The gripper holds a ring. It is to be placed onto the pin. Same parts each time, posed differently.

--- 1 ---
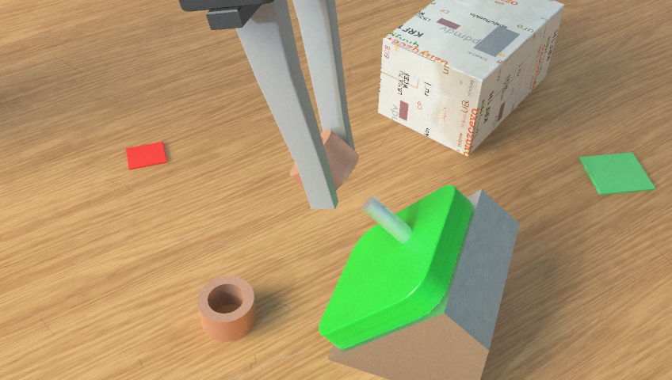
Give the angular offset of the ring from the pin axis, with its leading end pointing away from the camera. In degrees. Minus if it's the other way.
0
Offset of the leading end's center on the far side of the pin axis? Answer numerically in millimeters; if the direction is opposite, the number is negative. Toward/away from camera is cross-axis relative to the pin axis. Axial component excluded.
0.0
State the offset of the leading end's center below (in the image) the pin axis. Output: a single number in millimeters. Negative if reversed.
0.0
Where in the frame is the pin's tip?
[368, 202]
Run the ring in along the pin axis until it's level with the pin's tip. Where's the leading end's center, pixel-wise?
[368, 202]

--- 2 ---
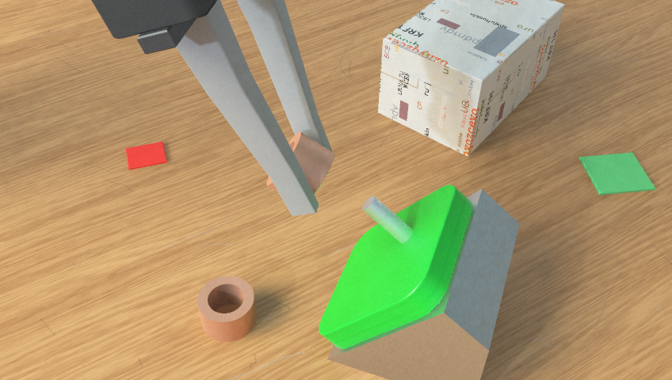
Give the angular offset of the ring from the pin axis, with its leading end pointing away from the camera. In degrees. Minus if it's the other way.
-1
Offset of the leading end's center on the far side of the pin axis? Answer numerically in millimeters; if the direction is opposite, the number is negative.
-7.0
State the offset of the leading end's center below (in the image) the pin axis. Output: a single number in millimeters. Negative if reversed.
+6.9
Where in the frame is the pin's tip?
[368, 202]
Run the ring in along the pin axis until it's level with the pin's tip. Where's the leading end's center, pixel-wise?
[361, 217]

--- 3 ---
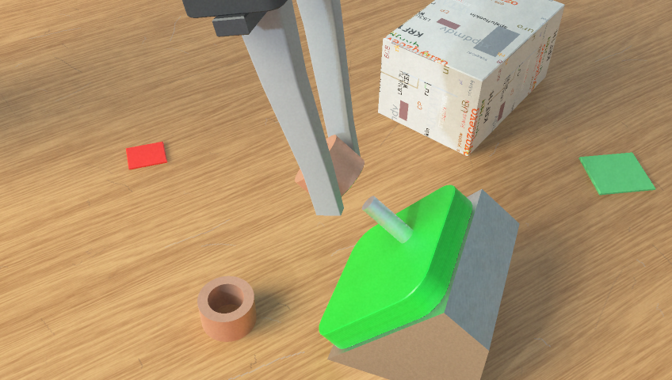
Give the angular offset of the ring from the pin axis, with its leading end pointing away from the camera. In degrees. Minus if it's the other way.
0
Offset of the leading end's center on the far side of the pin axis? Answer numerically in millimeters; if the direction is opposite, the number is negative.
-3.4
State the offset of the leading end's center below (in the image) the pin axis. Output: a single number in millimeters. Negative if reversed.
+0.5
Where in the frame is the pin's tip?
[368, 202]
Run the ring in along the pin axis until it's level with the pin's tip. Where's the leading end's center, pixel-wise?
[369, 205]

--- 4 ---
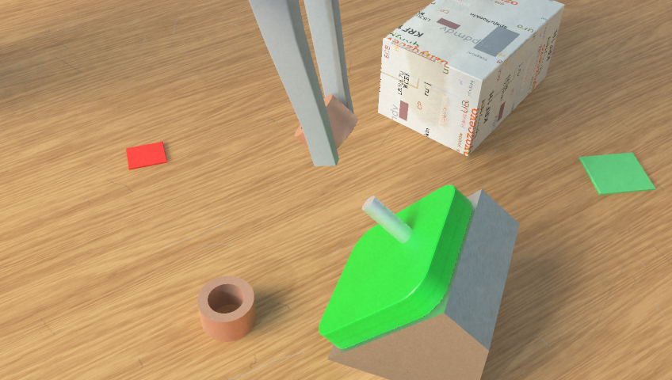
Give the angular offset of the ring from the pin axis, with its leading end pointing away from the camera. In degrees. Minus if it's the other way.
0
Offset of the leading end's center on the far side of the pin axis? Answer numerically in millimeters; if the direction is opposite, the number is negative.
+31.8
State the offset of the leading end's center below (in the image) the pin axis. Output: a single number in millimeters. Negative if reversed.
-13.7
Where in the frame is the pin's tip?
[368, 202]
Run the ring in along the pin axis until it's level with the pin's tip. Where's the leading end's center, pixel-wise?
[372, 168]

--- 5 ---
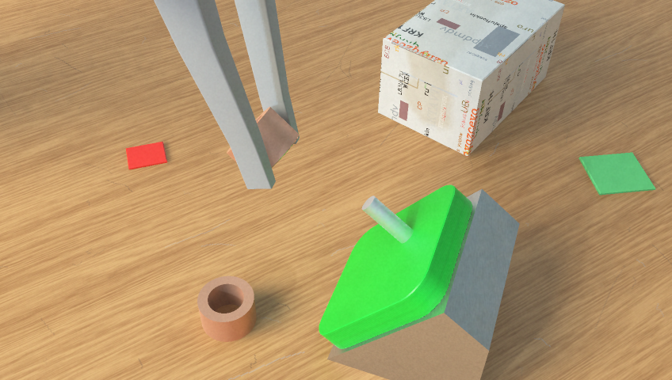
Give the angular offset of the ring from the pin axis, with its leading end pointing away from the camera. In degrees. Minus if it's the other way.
-3
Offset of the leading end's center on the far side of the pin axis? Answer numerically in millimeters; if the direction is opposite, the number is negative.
-5.1
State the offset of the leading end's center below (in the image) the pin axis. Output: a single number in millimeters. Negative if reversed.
+10.7
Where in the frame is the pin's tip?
[368, 202]
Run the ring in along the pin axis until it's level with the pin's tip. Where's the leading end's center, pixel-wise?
[355, 223]

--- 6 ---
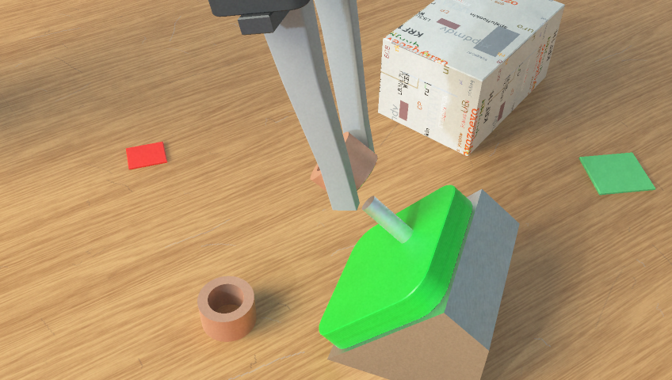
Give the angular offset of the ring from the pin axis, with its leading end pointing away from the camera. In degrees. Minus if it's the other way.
-2
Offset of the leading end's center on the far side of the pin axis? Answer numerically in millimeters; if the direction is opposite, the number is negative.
+2.0
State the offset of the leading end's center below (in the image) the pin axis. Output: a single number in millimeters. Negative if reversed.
-5.4
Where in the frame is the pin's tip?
[368, 202]
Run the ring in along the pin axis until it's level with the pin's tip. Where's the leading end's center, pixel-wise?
[375, 192]

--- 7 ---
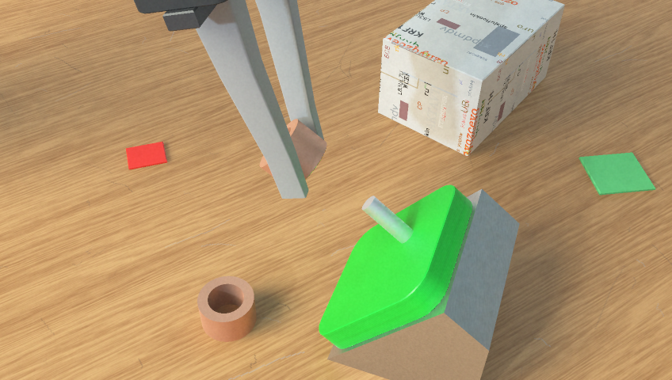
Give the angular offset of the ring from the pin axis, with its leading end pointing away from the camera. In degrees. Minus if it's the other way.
+2
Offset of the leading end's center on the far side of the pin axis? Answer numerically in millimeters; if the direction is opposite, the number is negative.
+7.2
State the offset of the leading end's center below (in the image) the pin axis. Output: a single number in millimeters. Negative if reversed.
+5.0
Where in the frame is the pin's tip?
[368, 202]
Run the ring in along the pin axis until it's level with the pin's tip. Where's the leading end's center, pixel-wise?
[357, 208]

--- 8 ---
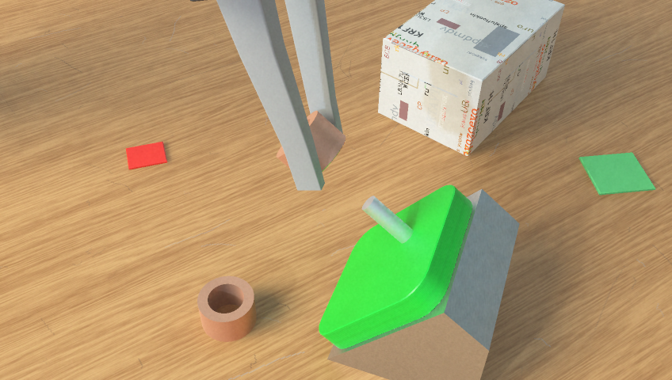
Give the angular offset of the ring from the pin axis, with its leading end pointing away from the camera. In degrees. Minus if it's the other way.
0
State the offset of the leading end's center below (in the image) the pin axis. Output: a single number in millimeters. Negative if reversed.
-2.2
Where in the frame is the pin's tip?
[368, 202]
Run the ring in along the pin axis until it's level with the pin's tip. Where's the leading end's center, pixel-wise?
[371, 198]
